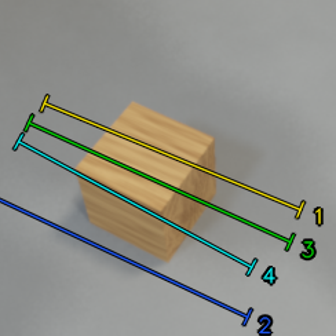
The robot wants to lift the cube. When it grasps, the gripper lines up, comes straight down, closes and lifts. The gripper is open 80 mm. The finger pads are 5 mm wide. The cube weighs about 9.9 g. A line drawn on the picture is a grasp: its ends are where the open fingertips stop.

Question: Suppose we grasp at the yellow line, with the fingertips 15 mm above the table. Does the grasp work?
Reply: Yes
